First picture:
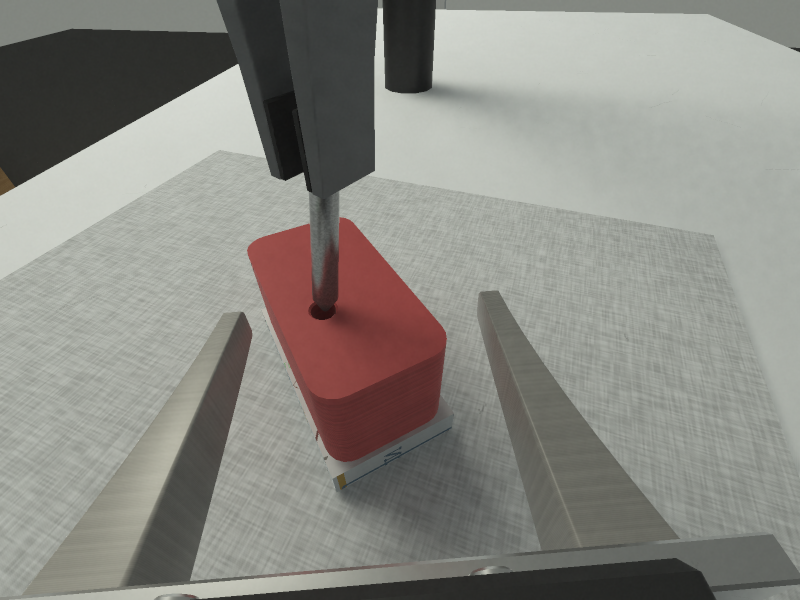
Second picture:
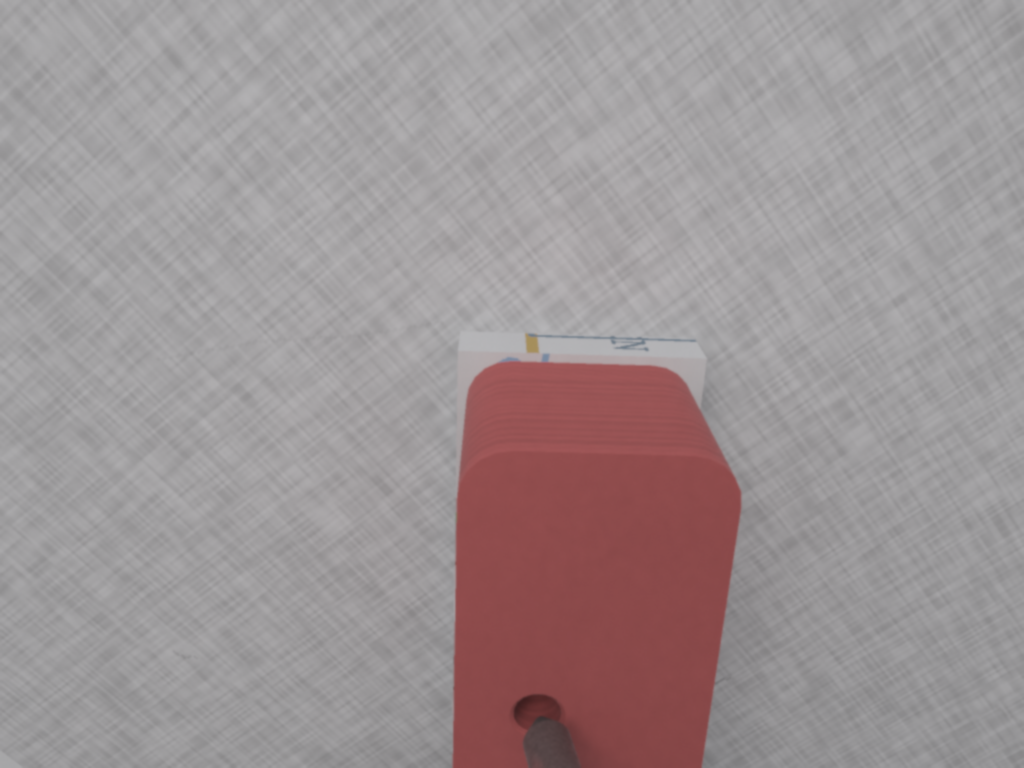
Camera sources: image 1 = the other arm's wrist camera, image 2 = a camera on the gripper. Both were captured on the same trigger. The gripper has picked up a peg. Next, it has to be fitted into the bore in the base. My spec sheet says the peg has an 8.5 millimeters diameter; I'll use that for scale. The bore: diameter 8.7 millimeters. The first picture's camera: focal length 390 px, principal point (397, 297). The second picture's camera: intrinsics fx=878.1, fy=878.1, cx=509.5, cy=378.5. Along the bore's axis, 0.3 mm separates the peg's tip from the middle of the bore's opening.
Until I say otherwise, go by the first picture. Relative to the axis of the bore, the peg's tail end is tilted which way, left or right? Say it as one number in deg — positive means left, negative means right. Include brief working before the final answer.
Tip at (325, 309)
30 mm back along its center line: (324, 228)
If it were straight, that would be at (311, 235)
The difference has a component of 14.6 px right
At about 3.5 px/mm, that's 14.6 / 3.5 = 4.2 mm
Its tail end leans asin(4.2 / 30) = 8° that way, so its tip points left
So: -8
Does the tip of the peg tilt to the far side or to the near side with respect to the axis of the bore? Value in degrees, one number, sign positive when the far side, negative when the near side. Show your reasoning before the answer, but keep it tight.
If it were straight, the peg would be seen about 46° from end-on
It's seen about 52° from end-on
Its tail end leans 52 - 46 = 6° to the far side, so its tip points to the near side
So: -6
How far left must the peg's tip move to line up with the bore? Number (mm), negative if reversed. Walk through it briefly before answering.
Tip at (325, 309), bore at (323, 309)
Gap along the axis ≈ 0.3 mm
Pushed straight in, it lands at (325, 310)
Its miss has a component of 2.3 px right
Scale that way ≈ 3.0 px/mm
Offset = 2.3 / 3.0 = 0.8 mm
So: 0.8
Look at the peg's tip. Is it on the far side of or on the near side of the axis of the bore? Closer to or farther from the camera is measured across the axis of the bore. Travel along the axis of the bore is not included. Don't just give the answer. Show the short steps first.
The first picture: tip at (325, 309), bore at (323, 309)
The second picture: tip at (540, 721), bore at (537, 716)
Let g be the gap along the axis, d the offset away from the first picture's camera, and s the offset to the right in the first picture
s ≈ 0.8 mm
In the first picture it looks -0.2 mm out along the axis: 0.72 g + 0.7 d = -0.2
In the second picture it looks 0.8 mm out along the axis: 0.68 g - 0.69 d + 0.23 s = 0.8
Solving: g = 0.3 mm, d = -0.6 mm
So: Near side
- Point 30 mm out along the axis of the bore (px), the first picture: (308, 235)
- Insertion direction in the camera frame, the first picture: [0.01, 0.72, 0.69]
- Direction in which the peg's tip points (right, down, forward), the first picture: [-0.10, 0.81, 0.58]
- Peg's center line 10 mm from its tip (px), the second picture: (552, 760)
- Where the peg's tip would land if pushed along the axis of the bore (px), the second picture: (540, 719)
